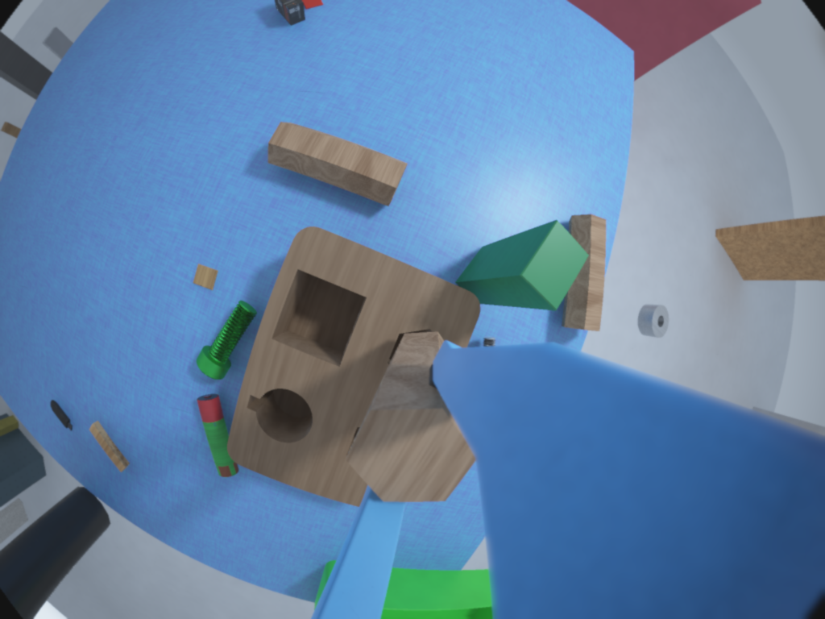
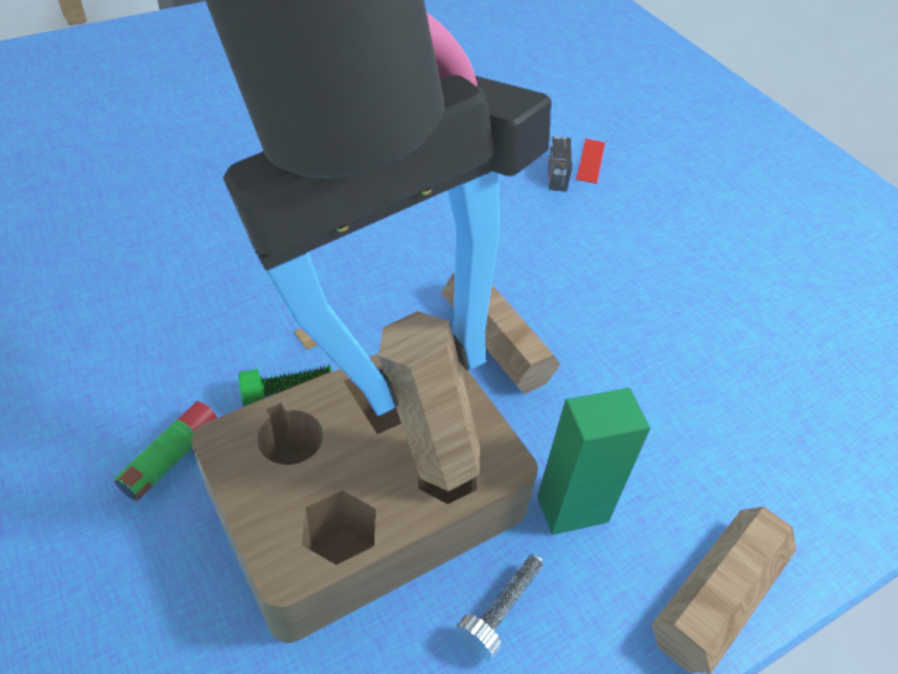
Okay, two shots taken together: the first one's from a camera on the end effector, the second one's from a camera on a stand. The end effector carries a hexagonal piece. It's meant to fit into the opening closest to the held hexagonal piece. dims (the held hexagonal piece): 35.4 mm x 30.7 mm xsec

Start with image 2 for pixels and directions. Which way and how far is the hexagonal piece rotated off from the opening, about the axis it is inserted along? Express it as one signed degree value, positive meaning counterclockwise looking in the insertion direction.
-4°
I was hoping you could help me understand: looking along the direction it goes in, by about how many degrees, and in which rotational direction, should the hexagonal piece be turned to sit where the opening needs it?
4° counterclockwise
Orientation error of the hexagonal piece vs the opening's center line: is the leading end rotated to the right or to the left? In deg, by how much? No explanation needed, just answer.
14° right
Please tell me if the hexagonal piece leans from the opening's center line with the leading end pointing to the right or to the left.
Right
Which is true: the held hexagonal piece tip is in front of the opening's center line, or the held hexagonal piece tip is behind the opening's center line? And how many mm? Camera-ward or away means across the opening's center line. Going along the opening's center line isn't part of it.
1 mm behind
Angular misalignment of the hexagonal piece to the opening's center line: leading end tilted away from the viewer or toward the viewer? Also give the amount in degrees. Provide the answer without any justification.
3° toward
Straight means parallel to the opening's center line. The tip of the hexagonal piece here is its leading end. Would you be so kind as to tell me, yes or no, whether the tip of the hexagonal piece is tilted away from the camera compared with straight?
No
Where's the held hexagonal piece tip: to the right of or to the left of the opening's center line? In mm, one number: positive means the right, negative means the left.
1
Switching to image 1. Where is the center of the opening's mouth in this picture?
[418, 357]
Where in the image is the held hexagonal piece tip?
[422, 360]
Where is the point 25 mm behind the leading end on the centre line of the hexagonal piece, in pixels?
[421, 375]
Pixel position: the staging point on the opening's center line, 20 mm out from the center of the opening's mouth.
[425, 365]
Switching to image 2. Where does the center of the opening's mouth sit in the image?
[447, 474]
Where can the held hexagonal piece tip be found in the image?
[450, 462]
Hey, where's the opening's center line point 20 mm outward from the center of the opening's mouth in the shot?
[449, 453]
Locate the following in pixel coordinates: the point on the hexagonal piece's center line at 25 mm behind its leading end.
[441, 432]
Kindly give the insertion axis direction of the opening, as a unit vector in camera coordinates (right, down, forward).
[-0.06, 0.66, 0.75]
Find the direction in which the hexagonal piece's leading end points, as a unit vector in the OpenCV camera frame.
[0.17, 0.70, 0.69]
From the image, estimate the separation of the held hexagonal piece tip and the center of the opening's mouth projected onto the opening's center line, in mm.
11
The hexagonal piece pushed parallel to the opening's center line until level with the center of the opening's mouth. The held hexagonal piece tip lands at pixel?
[448, 473]
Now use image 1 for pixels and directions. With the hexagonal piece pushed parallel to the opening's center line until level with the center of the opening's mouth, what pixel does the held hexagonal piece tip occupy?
[419, 356]
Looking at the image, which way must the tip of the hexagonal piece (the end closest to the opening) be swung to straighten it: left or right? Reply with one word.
left
